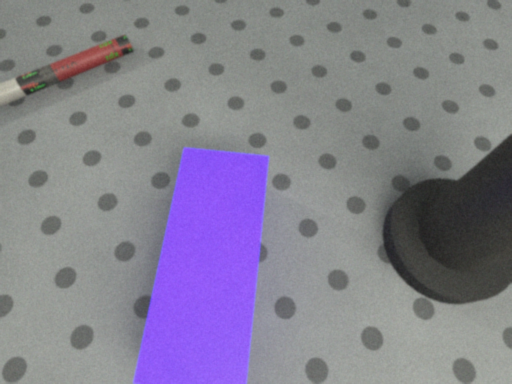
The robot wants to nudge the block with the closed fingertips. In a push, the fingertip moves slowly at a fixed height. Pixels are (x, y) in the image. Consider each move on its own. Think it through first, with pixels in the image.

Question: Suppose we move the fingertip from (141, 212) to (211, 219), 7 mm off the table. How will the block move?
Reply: Center of mass: (213, 263)
Looking along the push, its line passes 35 mm left of the center of mass.
Pushing on the left turns it clockwise.
Answer: It slides, and turns clockwise by about 20° (seen from above).

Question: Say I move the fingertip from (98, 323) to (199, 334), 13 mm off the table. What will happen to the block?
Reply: Center of mass: (213, 263)
Looking along the push, its line passes 43 mm right of the center of mass.
Pushing on the right turns it counterclockwise.
Answer: It slides, and turns counterclockwise by about 20° (seen from above).
